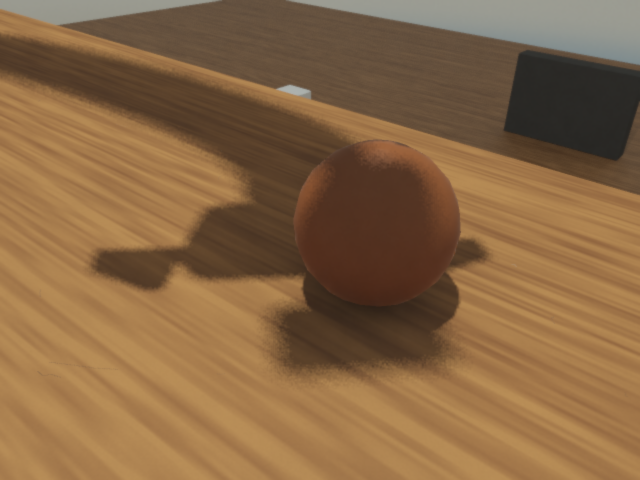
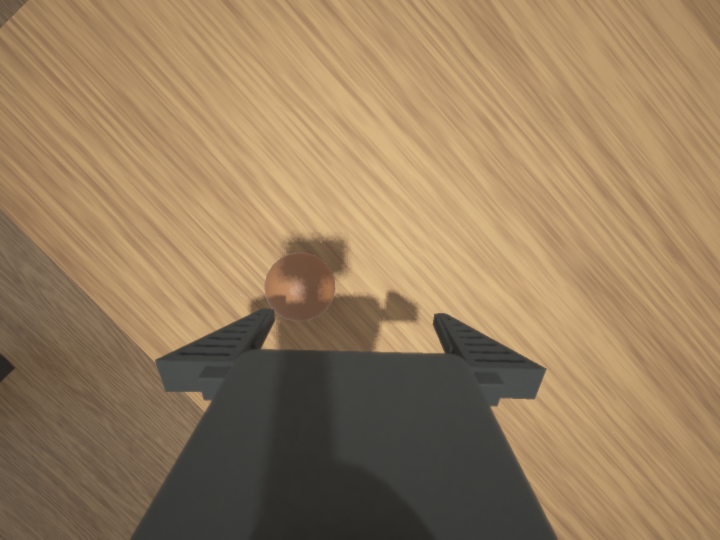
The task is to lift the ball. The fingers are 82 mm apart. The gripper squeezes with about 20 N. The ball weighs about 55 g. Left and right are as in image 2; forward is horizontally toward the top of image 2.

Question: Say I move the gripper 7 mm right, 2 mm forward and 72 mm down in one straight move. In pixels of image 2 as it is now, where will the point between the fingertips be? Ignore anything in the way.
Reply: [363, 292]

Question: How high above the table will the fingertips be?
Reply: 40 mm

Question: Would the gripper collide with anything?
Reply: Yes.

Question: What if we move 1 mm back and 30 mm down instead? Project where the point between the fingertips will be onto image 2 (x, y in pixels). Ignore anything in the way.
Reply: [354, 307]

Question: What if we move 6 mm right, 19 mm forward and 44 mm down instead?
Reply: [364, 273]
